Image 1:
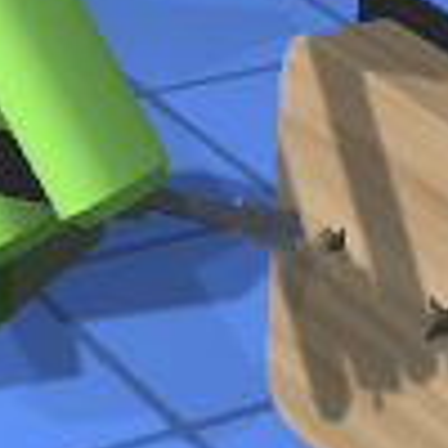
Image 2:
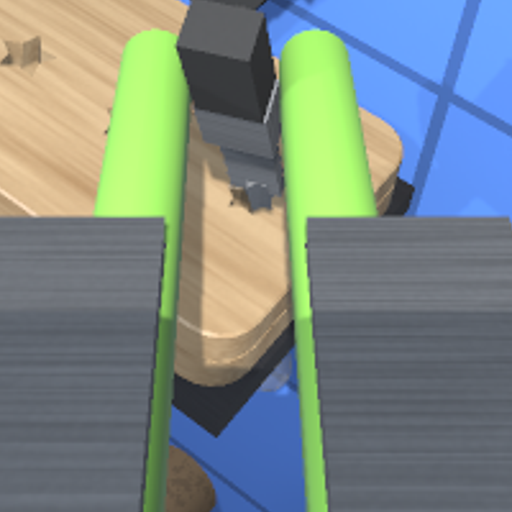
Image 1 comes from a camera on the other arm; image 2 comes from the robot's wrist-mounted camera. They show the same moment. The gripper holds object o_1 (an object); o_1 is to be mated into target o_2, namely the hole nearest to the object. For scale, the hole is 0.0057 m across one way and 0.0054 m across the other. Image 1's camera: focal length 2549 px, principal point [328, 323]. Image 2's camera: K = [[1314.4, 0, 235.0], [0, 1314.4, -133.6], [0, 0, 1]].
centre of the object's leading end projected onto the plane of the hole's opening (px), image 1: [321, 224]
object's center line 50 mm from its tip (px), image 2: [220, 32]
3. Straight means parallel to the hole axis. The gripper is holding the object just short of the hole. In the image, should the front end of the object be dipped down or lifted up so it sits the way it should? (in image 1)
up
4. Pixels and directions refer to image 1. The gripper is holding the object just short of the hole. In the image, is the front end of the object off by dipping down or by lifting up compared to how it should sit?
down
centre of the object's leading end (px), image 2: [262, 198]
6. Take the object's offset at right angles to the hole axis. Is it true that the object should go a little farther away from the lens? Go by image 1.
No
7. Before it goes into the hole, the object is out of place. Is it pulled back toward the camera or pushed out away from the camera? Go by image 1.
Pushed out
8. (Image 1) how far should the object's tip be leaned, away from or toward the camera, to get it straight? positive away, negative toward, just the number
-13°
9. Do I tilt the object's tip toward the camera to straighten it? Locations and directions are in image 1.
Yes.
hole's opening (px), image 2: [245, 197]
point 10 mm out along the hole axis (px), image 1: [261, 268]
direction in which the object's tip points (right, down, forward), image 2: [0.11, 0.58, 0.81]
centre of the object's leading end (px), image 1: [293, 231]
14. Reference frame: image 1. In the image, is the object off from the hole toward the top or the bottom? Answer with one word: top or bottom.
top
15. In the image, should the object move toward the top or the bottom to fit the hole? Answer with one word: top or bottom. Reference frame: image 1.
bottom
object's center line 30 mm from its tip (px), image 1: [77, 180]
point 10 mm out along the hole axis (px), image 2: [254, 149]
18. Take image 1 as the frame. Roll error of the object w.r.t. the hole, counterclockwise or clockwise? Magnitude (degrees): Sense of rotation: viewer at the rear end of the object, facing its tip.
counterclockwise, 20°
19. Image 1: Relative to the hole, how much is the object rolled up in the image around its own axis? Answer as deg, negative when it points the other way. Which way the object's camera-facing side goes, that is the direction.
+20
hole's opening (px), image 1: [337, 249]
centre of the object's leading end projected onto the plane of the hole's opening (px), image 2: [258, 215]
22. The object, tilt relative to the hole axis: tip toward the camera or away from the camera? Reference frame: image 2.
away
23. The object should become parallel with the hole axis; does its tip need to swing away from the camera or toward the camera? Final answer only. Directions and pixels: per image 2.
toward
